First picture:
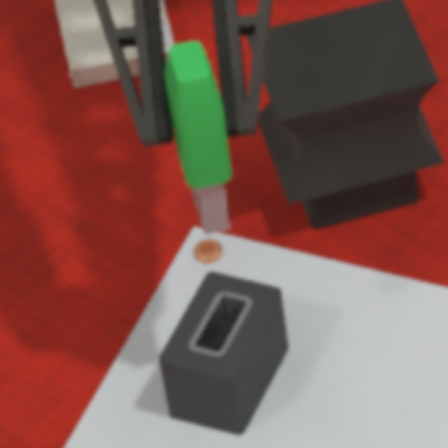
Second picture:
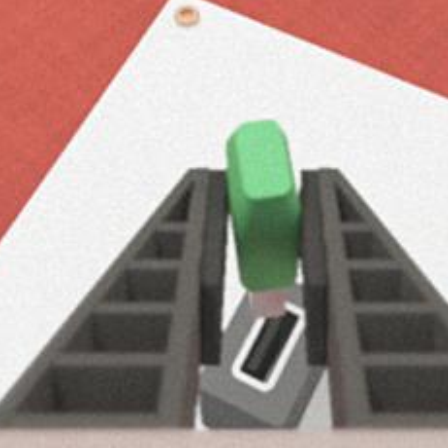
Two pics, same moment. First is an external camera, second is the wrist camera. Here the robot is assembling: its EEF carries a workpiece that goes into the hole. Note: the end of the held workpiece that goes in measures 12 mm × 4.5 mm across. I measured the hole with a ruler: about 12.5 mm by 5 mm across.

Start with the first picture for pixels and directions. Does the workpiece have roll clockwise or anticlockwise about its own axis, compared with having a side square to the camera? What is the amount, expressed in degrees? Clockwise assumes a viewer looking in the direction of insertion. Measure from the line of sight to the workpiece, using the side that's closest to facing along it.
5° anticlockwise
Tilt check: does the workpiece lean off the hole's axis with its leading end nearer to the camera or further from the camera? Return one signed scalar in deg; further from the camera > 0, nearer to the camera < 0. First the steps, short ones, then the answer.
Leading end at [210, 210]
30 mm back along its center line: [192, 83]
If it were straight, that would be at [192, 91]
The difference has a component of 7.4 px further from the camera
At about 4.19 px/mm, that's 7.4 / 4.19 = 1.8 mm
Its top leans asin(1.8 / 30) = 3° that way, so its leading end points nearer to the camera
So: -3
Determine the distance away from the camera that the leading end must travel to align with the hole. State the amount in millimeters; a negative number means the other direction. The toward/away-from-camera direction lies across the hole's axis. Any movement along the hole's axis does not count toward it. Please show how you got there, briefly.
The first picture: leading end at [210, 210], hole at [220, 323]
The second picture: leading end at [262, 276], hole at [270, 343]
Let g be the gap along the axis, d the offset away from the first picture's camera, and s the offset to the right in the first picture
s ≈ 1.3 mm
In the first picture it looks 19.9 mm out along the axis: 0.65 g + 0.76 d = 19.9
In the second picture it looks 8.8 mm out along the axis: 0.38 g - 0.92 d - 0.08 s = 8.8
Solving: g = 28.3 mm, d = 2.0 mm
So: -2.0
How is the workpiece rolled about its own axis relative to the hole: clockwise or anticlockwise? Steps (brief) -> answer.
Across its leading end, its midline runs from [198, 213] to [223, 207]
Matched to the hole, that would run from [199, 207] to [222, 212]
So it's rolled about 35° anticlockwise
So: anticlockwise
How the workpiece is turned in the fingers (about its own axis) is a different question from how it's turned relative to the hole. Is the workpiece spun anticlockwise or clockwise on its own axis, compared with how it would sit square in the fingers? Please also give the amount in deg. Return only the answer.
9° anticlockwise
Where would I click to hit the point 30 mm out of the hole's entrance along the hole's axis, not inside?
[203, 214]
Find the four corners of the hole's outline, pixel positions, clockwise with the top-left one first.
[222, 295], [247, 301], [219, 352], [193, 346]
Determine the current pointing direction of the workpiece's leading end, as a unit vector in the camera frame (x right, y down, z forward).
[-0.05, 0.76, 0.65]
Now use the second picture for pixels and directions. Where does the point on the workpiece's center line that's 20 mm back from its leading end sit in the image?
[262, 213]
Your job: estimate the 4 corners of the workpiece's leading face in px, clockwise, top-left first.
[240, 237], [272, 233], [285, 315], [253, 320]
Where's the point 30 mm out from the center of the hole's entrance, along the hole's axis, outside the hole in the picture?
[271, 255]
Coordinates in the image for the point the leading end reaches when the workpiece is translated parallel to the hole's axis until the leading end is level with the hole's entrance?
[262, 357]
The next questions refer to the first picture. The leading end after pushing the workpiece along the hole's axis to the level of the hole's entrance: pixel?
[226, 313]
